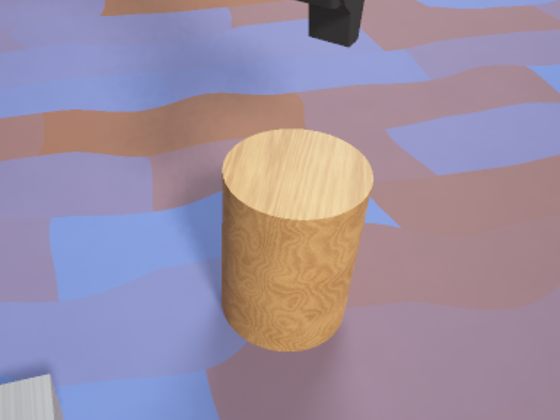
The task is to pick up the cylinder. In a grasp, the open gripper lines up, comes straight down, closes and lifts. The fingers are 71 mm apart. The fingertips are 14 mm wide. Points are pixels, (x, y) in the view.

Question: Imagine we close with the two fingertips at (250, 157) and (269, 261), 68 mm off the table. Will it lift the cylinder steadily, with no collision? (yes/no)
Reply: yes
